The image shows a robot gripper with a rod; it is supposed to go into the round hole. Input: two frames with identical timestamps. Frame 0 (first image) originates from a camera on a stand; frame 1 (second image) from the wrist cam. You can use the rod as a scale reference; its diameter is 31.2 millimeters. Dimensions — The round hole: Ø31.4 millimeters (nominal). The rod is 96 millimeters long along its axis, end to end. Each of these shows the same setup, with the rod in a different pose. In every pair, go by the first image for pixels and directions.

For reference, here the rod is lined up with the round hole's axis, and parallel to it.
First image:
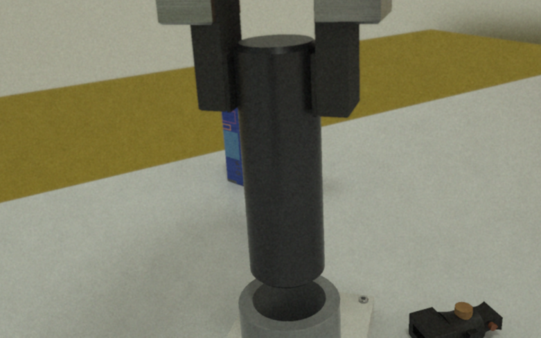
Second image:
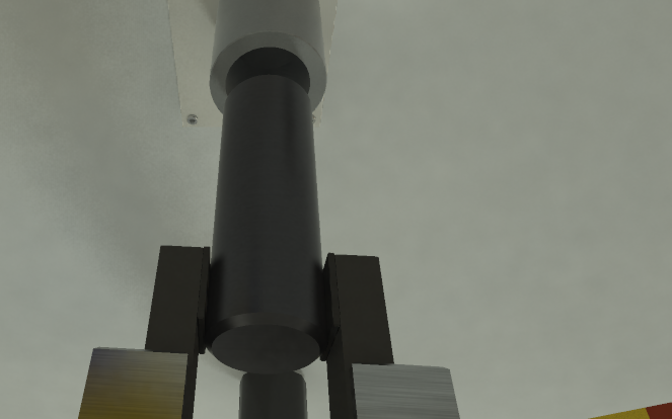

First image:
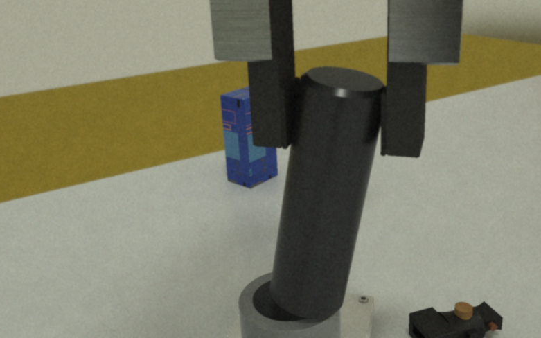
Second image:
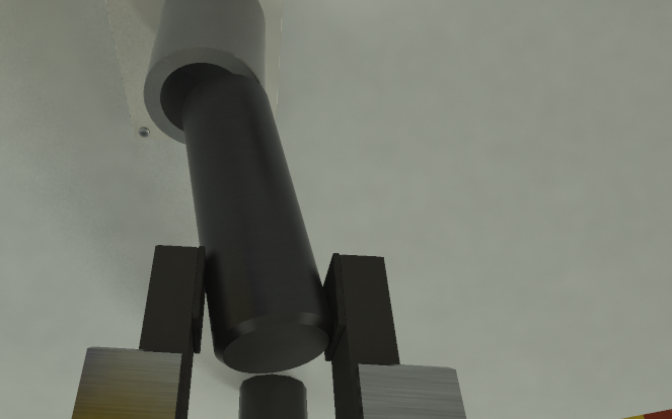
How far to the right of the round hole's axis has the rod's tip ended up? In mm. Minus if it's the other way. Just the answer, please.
7.3
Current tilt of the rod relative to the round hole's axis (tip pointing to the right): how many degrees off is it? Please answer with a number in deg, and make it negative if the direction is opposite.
-10
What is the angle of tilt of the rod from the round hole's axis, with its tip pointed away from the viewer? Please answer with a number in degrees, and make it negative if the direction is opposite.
4
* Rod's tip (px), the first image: [306, 295]
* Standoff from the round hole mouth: 2.7 mm

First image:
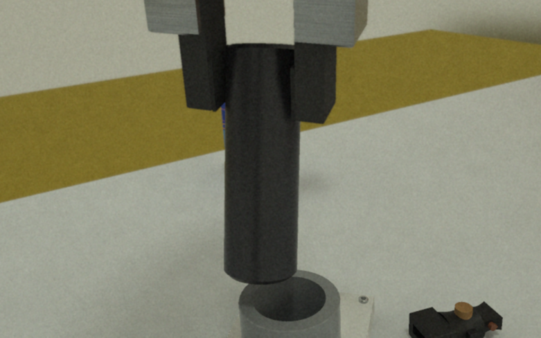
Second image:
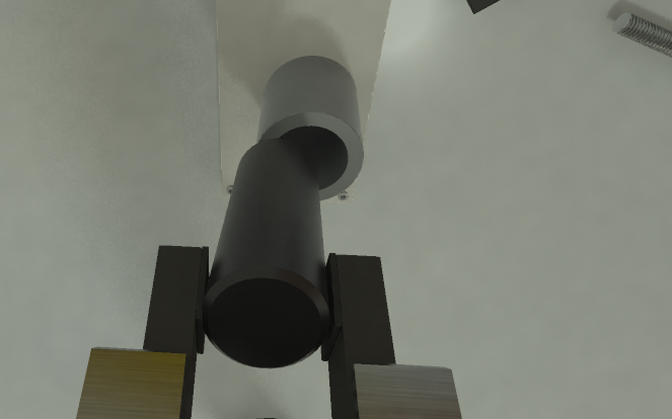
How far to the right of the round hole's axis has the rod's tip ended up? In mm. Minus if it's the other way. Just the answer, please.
-11.5
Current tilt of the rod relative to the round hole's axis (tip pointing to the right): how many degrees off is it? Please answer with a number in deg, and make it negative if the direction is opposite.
-4
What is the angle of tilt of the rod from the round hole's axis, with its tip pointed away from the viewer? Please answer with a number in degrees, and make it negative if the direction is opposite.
-13
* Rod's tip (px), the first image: [260, 272]
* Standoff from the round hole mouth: 10.9 mm
